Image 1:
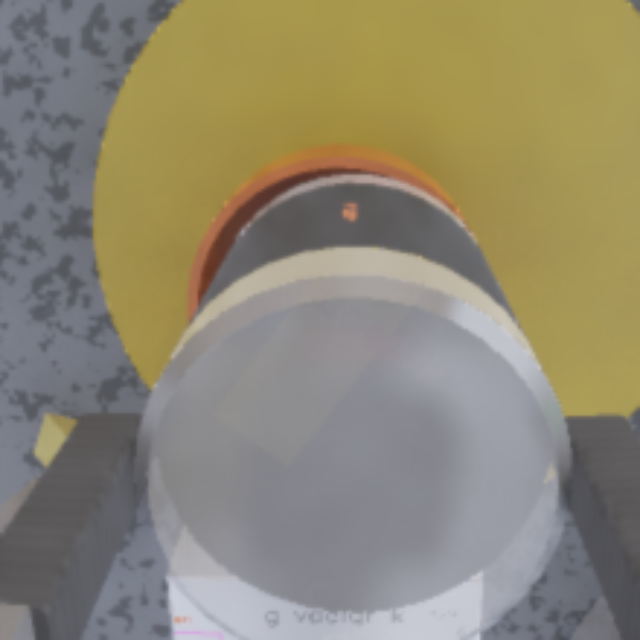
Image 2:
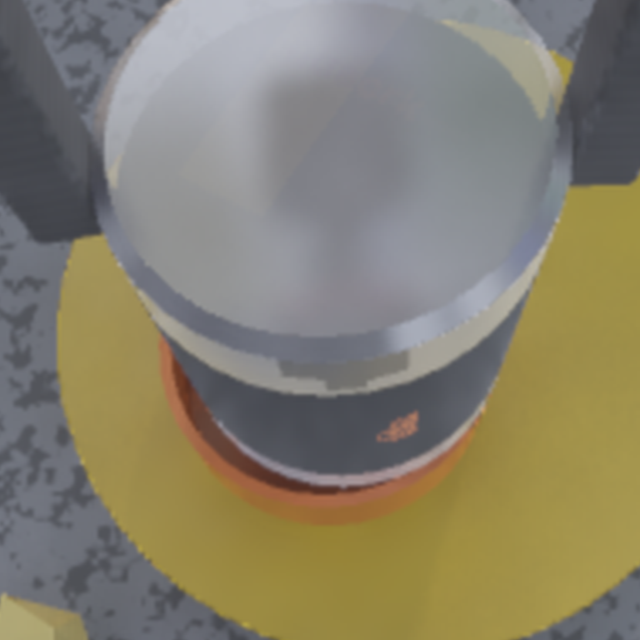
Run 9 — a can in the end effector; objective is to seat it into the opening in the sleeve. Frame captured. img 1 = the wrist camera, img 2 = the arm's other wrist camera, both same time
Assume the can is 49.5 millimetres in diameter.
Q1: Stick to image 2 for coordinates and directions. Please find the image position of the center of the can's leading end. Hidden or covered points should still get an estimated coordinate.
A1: (347, 336)
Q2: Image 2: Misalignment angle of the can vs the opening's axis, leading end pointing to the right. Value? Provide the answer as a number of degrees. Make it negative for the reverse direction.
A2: 0
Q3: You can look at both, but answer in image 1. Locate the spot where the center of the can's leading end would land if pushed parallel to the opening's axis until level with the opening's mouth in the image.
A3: (355, 309)
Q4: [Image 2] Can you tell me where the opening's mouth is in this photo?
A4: (328, 339)
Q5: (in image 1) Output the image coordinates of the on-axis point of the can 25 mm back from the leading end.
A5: (355, 354)
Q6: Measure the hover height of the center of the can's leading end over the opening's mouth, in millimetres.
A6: 0
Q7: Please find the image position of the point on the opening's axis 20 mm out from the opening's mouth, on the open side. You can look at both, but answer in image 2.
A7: (323, 298)
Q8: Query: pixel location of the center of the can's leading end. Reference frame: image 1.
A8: (355, 310)
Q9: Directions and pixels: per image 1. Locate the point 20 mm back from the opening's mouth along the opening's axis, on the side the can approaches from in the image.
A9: (337, 342)
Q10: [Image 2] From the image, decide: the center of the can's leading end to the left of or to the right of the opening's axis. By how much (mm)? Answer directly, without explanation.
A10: 3 mm right
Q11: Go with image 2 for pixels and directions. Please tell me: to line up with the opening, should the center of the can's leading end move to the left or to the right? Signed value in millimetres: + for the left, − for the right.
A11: +3
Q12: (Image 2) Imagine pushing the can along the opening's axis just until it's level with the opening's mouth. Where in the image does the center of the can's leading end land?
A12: (347, 337)
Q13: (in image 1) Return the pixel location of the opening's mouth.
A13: (338, 309)
